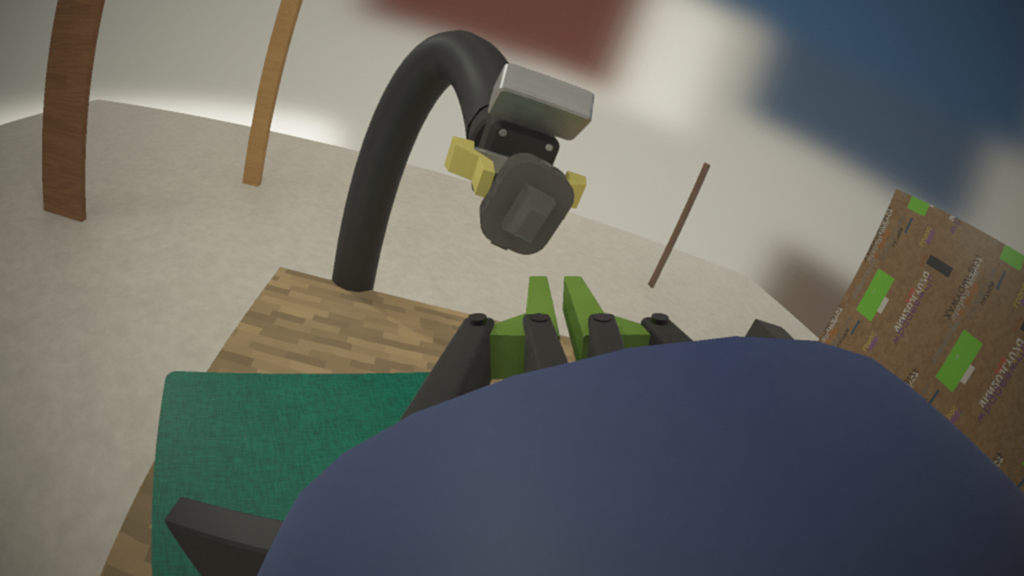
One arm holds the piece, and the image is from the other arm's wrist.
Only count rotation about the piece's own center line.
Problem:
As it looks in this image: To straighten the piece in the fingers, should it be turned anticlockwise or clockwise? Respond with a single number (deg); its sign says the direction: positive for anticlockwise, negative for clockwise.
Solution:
11
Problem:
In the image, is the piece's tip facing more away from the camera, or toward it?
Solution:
Toward
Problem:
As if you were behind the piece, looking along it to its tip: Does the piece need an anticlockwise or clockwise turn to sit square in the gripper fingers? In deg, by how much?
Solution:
11° clockwise
